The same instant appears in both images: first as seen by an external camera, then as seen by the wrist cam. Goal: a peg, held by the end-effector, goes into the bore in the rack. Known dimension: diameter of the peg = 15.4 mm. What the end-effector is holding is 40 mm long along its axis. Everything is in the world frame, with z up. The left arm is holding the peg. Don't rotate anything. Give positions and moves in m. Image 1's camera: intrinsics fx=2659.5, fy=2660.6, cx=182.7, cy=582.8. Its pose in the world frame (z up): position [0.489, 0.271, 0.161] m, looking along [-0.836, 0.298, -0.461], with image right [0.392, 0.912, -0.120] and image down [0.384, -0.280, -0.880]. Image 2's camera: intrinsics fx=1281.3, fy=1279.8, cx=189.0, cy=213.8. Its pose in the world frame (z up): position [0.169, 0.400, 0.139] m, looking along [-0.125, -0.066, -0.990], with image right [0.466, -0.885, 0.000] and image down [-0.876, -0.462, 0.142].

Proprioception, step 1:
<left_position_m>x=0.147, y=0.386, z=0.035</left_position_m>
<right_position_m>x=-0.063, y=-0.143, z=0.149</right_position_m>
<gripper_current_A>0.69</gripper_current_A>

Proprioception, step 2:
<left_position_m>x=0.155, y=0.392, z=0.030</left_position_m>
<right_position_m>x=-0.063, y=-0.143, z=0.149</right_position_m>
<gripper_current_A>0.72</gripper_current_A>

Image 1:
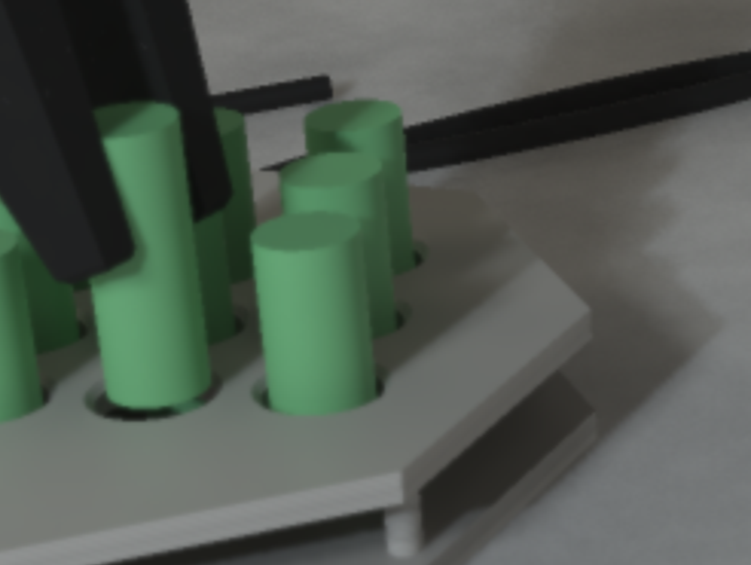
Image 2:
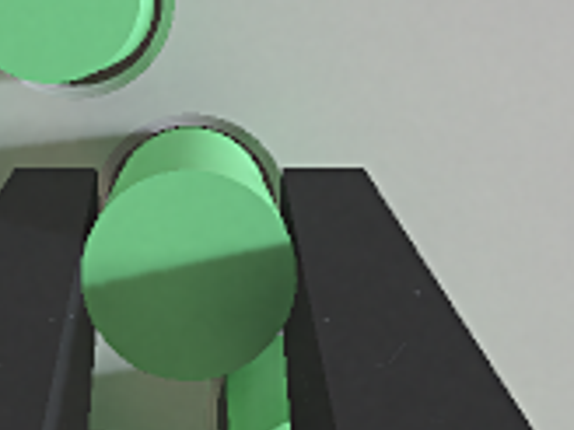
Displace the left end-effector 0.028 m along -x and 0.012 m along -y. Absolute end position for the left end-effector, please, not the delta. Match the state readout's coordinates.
x=0.127, y=0.380, z=0.030
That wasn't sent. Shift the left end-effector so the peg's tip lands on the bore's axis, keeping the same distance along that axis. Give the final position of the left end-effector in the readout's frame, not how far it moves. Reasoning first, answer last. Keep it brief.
Now at x=0.155, y=0.392, z=0.030
Move by x=-0.001, y=-0.001, z=0.000
x: 0.155 - 0.001 = 0.154
y: 0.392 - 0.001 = 0.391
z: 0.030 + 0.000 = 0.030
=> x=0.154, y=0.391, z=0.030
